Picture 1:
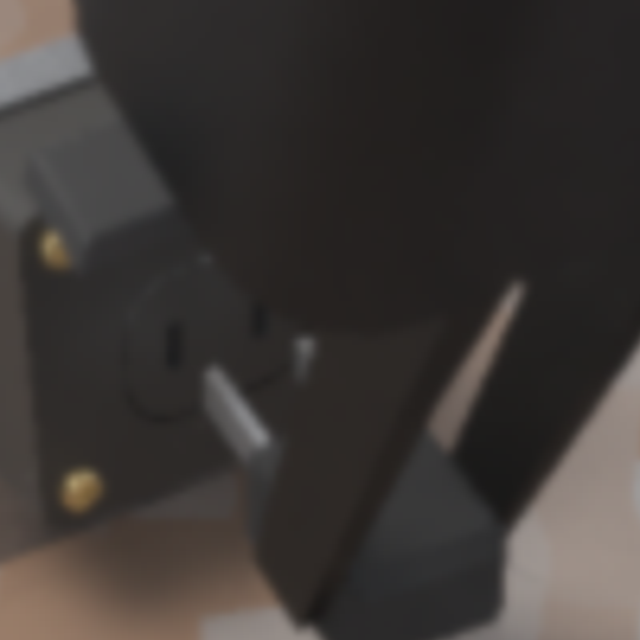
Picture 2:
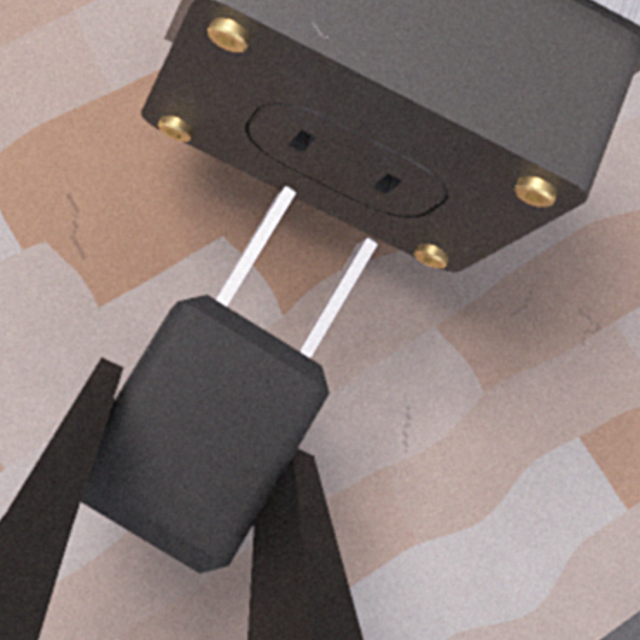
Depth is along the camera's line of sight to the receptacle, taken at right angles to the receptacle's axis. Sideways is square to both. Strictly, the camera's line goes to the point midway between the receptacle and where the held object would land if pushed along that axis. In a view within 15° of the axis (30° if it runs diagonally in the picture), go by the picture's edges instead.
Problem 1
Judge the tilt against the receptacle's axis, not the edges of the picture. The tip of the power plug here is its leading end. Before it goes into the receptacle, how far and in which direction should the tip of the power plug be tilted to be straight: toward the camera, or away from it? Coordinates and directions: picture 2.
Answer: 6° away from the camera
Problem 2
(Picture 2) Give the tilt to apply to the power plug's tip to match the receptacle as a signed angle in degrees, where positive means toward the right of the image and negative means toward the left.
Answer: -7°
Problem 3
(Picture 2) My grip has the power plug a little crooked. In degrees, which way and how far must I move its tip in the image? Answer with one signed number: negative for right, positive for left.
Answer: 7°
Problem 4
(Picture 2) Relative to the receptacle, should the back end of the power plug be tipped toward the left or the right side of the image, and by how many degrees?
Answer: Toward the right side, 7 degrees
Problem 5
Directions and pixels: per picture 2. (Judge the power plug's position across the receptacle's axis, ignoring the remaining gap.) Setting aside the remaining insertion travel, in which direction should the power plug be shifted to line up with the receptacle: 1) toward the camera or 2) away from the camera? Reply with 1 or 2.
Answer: 1
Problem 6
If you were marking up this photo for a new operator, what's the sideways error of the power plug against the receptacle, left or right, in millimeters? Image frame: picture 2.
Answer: Right, 0.8 mm
